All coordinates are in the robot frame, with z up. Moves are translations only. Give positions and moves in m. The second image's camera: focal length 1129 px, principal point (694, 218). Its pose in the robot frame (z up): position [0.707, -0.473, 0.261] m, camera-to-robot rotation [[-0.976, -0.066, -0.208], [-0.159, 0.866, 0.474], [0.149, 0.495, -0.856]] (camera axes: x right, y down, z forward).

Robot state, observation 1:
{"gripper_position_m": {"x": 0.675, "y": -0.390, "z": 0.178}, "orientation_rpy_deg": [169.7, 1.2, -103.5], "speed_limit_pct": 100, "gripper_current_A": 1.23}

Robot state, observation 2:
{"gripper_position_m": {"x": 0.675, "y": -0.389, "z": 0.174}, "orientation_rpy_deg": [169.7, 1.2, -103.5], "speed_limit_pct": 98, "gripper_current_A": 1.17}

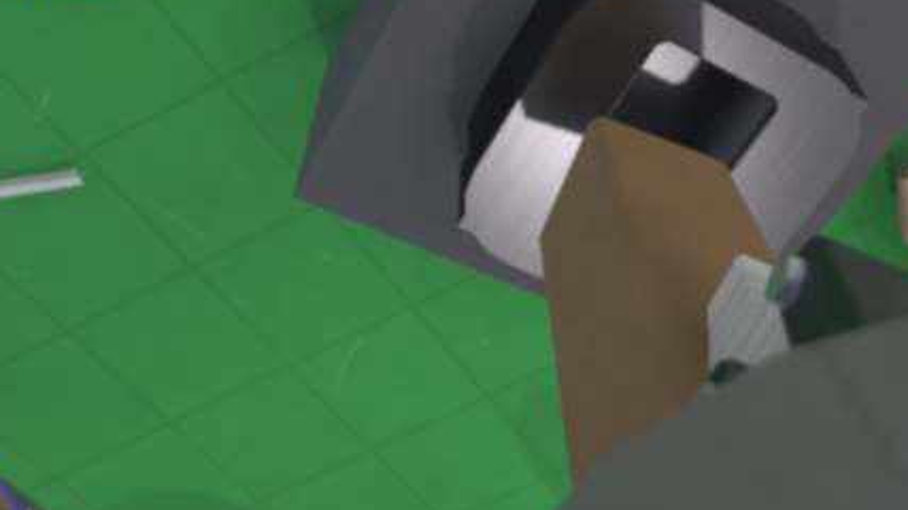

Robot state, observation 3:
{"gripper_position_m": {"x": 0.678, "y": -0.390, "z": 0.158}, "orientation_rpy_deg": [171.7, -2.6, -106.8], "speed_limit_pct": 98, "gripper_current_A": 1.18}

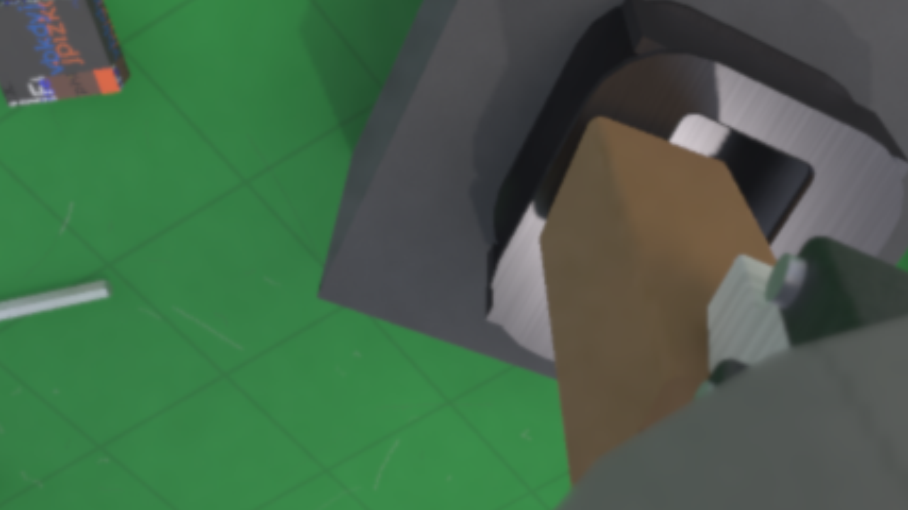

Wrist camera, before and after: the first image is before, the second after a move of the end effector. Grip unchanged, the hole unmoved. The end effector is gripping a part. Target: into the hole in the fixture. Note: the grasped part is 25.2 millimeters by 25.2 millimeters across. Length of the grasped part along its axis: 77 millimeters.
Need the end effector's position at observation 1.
{"x": 0.675, "y": -0.390, "z": 0.178}
